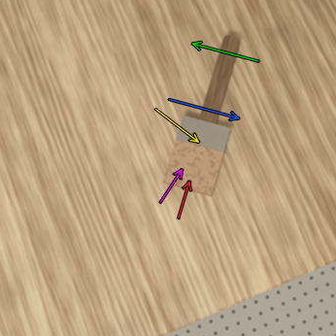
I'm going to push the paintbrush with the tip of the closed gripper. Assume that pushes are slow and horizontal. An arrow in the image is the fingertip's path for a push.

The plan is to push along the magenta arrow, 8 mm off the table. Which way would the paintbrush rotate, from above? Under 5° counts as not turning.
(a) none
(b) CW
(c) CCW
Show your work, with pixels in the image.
The push goes from (160, 202) to (181, 169).
In the image, it goes mostly up.
The center of mass is at (206, 127).
The push's line passes through the center of mass.
Pushing up, through the center of mass, slides it with almost no turn.
Answer: a
